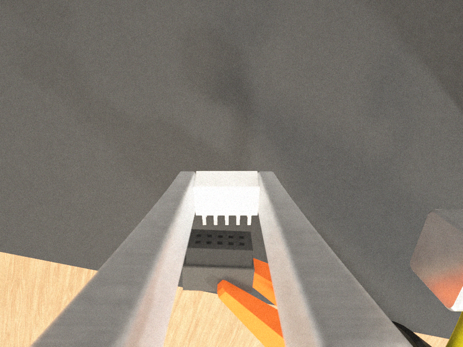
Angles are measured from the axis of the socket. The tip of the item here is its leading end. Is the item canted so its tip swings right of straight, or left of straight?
Right
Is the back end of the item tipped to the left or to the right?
left
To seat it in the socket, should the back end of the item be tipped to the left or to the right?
right
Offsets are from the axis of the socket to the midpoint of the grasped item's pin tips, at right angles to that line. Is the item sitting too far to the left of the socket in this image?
No
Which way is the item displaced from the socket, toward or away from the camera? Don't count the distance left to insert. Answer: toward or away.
away
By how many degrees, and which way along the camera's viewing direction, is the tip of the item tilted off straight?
13° away from the camera
